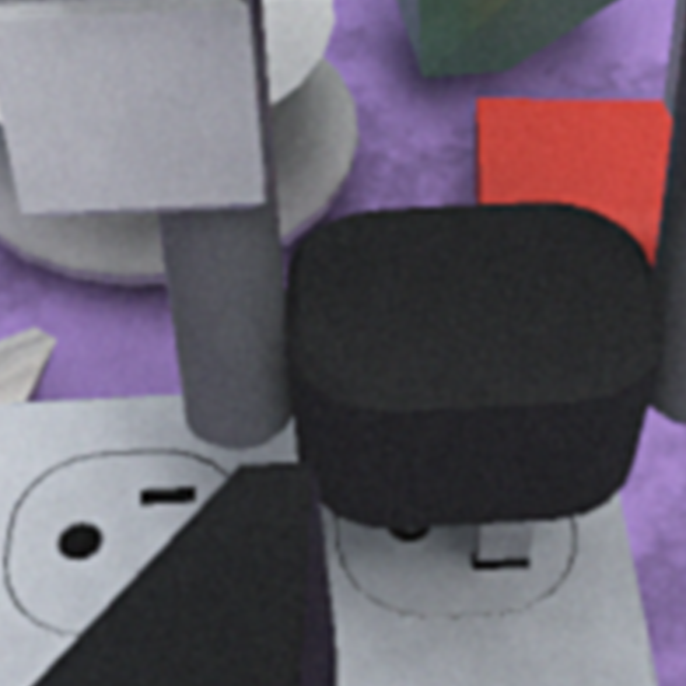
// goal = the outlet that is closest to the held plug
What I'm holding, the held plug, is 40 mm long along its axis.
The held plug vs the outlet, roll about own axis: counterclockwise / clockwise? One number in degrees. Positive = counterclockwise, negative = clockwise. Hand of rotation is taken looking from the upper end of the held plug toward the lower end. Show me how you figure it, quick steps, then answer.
Across its lower end, its midline runs from (390, 518) to (521, 511)
Matched to the outlet, that would run from (390, 518) to (521, 511)
So it's rolled about 0°
Answer: 0
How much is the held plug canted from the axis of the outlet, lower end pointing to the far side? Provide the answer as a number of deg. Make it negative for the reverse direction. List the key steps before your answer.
If it were straight, the held plug would be seen about 34° from end-on
It's seen about 34° from end-on
Its upper end leans 34 - 34 = 0°
Answer: 0
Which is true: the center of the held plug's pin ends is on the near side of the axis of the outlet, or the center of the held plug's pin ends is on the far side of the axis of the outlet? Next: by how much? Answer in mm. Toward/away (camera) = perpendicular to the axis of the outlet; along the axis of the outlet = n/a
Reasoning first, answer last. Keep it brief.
Lower end at (456, 515), outlet at (454, 521)
Gap along the axis ≈ 4.0 mm
Pushed straight in, it lands at (454, 532)
Its miss has a component of 11.6 px to the near side
Scale that way ≈ 6.5 px/mm
Offset = 11.6 / 6.5 = 1.8 mm
Answer: 1.8 mm to the near side
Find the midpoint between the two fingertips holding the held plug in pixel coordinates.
(466, 416)
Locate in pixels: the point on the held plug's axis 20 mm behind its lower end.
(463, 414)
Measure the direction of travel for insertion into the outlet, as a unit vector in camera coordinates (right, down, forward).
[0.01, 0.57, 0.82]
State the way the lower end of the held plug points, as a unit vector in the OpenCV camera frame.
[0.01, 0.57, 0.82]
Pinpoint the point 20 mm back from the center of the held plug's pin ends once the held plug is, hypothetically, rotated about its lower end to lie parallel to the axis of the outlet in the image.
(463, 414)
